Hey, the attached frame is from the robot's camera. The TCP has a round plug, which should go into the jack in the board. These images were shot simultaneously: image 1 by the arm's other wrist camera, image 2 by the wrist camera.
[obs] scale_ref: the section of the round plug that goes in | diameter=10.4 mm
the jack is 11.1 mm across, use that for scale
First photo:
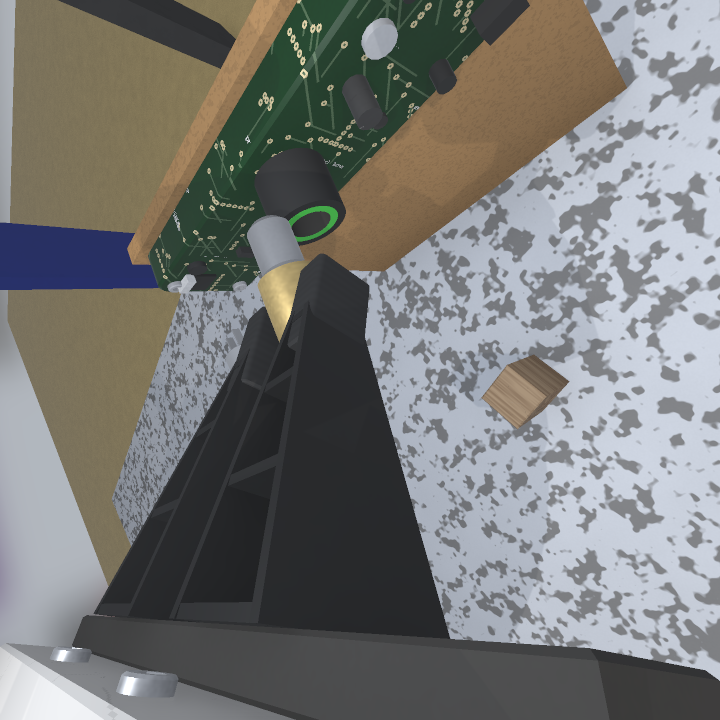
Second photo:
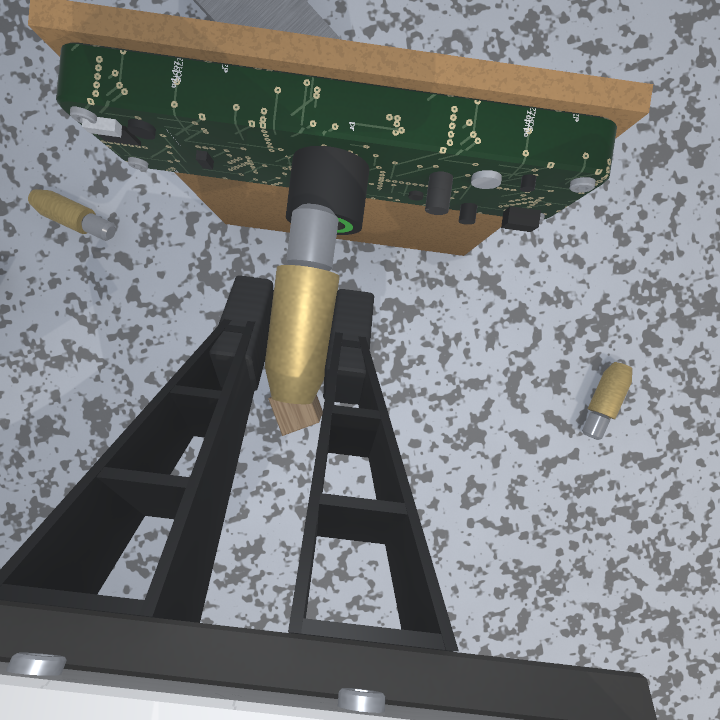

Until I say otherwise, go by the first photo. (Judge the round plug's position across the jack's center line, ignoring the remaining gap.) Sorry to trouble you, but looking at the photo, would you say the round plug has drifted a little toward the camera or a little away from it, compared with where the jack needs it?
toward
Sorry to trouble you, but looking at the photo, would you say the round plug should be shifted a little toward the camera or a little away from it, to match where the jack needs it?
away
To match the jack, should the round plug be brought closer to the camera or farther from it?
Farther
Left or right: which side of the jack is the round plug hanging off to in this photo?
left
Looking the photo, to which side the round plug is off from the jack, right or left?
Left
